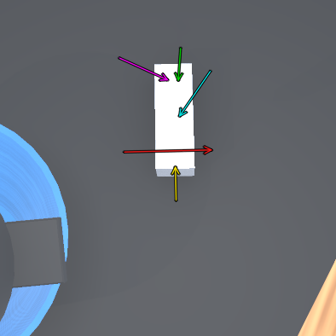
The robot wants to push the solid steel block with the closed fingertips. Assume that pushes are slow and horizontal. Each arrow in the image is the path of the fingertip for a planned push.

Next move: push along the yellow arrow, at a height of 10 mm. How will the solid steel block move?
It slides along with almost no turn.

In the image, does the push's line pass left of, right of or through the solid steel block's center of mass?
Through it

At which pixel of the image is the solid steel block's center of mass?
(174, 120)

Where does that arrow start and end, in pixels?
From (176, 200) to (175, 167)
